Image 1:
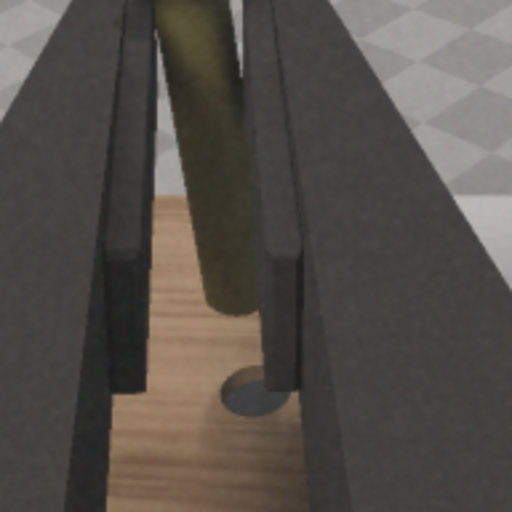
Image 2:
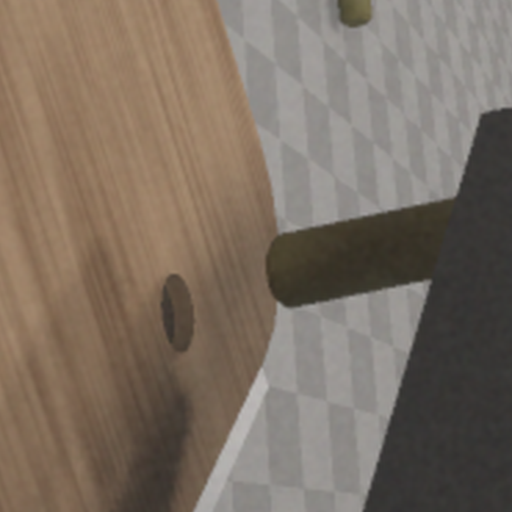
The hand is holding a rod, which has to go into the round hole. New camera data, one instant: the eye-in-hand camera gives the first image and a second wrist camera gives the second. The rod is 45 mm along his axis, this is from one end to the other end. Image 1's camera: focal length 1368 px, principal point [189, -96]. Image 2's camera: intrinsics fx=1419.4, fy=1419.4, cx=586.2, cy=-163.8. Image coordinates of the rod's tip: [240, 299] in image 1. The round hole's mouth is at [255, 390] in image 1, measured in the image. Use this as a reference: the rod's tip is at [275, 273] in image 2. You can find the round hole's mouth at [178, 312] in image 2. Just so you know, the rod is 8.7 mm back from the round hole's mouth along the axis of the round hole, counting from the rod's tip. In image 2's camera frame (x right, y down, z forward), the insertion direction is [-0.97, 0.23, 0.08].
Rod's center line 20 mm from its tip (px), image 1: [210, 117]
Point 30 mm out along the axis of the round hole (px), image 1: [207, 120]
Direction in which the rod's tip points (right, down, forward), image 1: [0.15, 0.91, 0.38]
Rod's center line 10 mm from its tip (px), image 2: [381, 251]
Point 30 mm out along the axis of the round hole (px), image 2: [500, 243]
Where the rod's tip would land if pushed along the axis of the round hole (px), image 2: [184, 292]
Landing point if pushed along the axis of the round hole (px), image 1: [253, 371]
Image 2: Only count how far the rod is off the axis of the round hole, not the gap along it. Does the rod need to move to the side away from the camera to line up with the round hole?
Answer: No
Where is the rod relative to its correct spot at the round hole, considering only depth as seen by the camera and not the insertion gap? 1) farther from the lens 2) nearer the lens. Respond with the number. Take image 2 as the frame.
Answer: 1
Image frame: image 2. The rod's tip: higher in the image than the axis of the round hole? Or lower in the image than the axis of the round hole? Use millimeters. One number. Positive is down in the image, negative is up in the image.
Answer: -1.6
